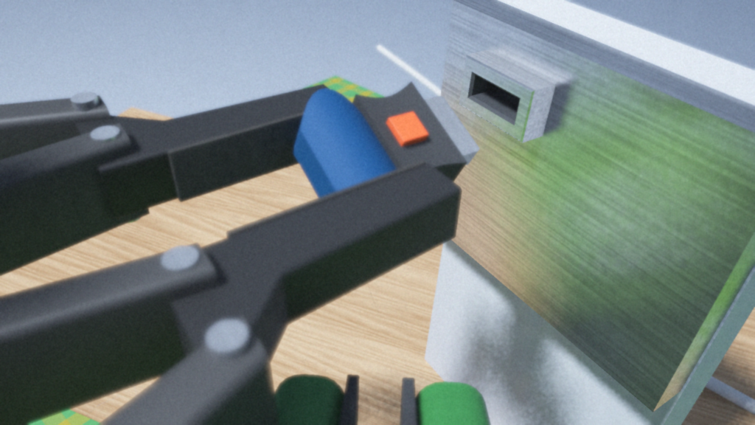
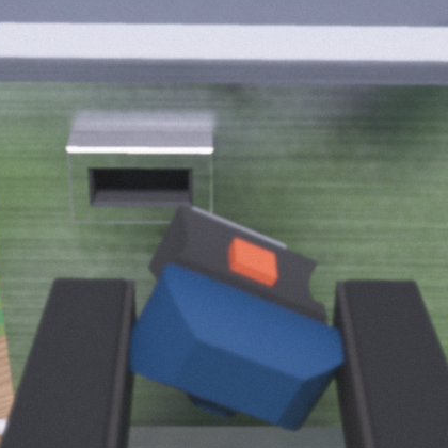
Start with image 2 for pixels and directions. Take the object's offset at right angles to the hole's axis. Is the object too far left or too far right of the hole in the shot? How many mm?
Right, 14.2 mm

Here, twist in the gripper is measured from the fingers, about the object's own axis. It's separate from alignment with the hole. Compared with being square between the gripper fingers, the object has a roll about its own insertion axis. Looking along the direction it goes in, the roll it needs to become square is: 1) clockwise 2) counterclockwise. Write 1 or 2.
2

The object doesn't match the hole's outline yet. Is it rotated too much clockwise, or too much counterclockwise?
It's rotated too much clockwise.

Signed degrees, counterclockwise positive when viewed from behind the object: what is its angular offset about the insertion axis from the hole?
-25

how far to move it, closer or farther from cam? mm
farther, 5.4 mm
